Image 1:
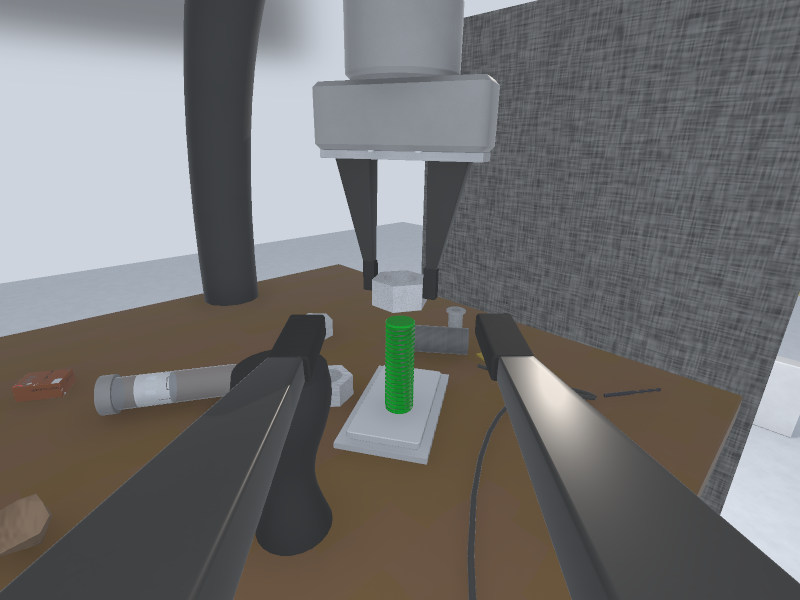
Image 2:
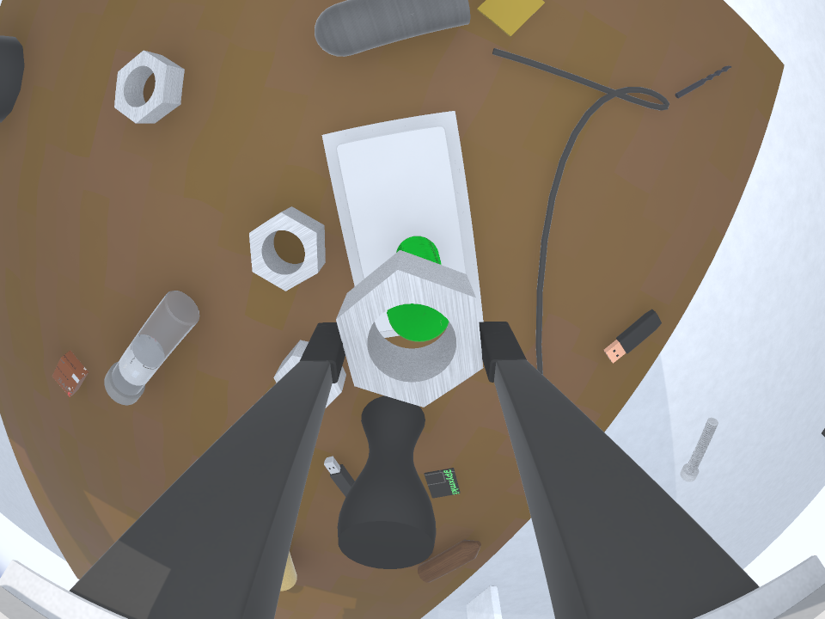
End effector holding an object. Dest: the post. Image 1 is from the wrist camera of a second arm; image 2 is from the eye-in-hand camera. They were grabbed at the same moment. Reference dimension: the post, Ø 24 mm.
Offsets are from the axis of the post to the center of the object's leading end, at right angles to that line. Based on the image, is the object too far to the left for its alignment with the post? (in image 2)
Yes

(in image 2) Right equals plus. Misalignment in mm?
-2.7 mm

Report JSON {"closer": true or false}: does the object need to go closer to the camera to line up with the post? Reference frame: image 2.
{"closer": false}

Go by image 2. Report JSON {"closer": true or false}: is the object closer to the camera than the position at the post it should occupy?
{"closer": true}
